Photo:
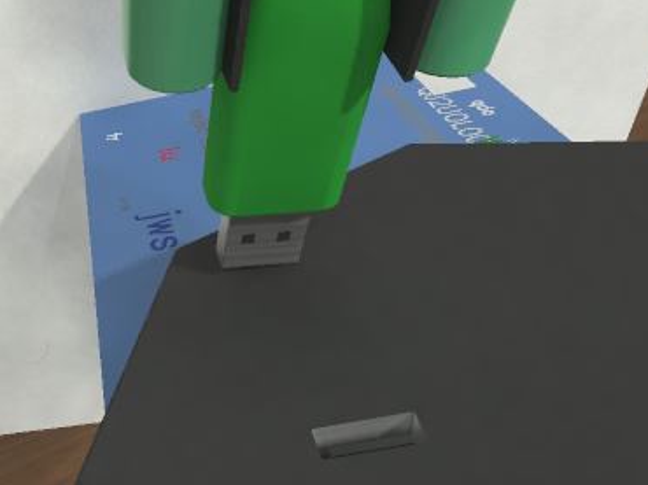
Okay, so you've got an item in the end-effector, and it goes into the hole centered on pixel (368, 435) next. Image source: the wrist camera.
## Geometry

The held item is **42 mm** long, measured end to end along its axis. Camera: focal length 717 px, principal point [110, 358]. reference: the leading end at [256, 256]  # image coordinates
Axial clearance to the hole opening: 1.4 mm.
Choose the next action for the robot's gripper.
Tilt the item's rear end 11° left and 5° away from the camera, pivoting on its leading end. Shift the item 14 mm right and 34 mm towards the camera. Then slide it straight in.
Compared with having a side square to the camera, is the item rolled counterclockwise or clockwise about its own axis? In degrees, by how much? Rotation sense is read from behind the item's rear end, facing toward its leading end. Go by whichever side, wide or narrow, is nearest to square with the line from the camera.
counterclockwise, 21°
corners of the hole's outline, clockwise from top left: [310, 429], [414, 411], [429, 441], [322, 459]
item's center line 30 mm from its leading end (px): [293, 72]
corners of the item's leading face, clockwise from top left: [215, 249], [290, 244], [298, 263], [221, 269]
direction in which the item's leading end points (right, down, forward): [0.01, 0.64, 0.77]
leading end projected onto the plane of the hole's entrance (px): [256, 263]
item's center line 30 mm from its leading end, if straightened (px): [245, 63]
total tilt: 12°
